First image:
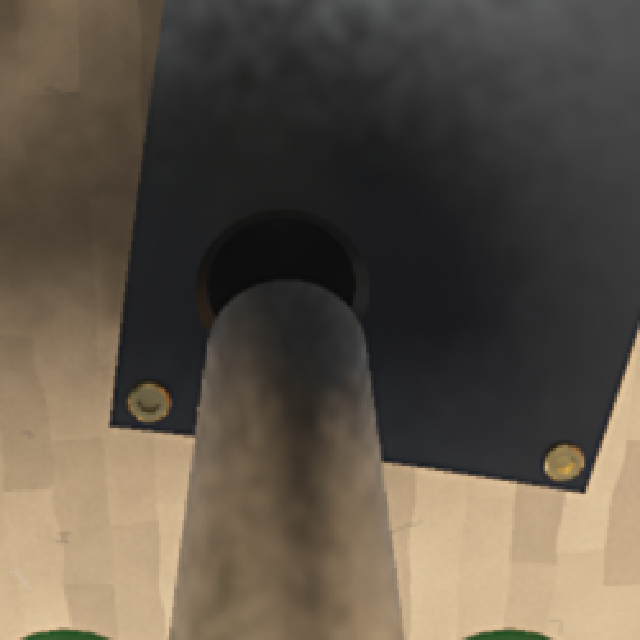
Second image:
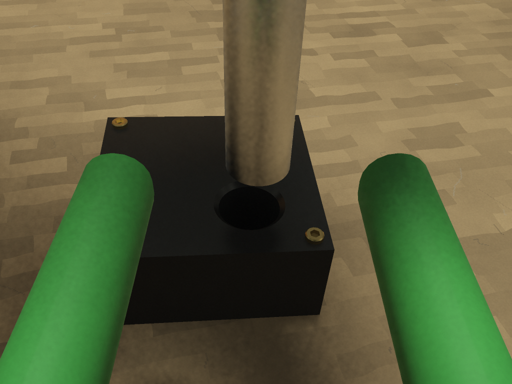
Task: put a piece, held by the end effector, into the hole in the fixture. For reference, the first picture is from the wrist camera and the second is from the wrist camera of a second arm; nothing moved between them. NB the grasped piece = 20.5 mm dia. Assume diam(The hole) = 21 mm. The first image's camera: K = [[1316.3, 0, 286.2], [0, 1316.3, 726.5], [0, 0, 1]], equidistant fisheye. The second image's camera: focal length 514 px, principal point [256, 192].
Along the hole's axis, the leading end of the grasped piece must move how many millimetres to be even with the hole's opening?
17.2 mm
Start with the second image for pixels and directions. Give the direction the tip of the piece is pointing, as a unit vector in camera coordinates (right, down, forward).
[-0.03, 0.71, 0.71]
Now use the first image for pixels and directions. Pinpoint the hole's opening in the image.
[282, 291]
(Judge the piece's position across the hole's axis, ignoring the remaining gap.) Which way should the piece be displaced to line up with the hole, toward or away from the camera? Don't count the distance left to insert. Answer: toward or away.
toward
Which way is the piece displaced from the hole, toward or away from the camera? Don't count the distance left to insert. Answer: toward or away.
away
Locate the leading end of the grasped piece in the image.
[286, 353]
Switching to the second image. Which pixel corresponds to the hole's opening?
[249, 203]
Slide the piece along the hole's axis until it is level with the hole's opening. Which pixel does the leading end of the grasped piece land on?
[255, 202]
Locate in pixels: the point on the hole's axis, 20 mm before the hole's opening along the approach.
[251, 158]
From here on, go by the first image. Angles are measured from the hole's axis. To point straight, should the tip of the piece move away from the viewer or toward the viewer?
toward
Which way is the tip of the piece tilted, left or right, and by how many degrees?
Right, 2 degrees
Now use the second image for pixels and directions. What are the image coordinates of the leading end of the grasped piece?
[257, 163]
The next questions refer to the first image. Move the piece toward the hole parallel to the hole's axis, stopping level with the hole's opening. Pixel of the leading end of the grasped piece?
[282, 304]
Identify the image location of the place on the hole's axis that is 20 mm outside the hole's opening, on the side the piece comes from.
[286, 347]
